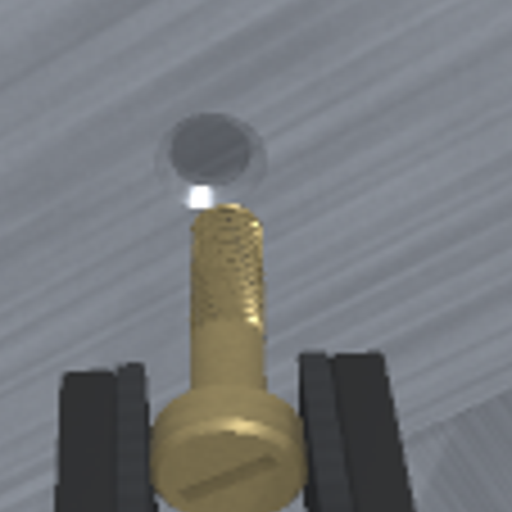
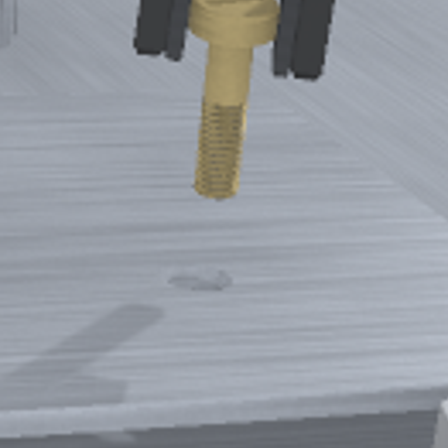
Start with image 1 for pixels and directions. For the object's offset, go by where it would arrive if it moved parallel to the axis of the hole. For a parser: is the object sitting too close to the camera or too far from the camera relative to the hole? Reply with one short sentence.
It is too close to the camera.
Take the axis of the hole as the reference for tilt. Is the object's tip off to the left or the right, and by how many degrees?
The right, 2°
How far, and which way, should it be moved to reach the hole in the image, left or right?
1 mm left
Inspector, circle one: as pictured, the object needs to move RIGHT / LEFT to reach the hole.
Left
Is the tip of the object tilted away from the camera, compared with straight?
No
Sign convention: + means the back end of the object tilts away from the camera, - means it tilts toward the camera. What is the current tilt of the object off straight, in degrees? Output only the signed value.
+8
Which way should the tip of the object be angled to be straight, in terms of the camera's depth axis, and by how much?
Away from the camera, 8°
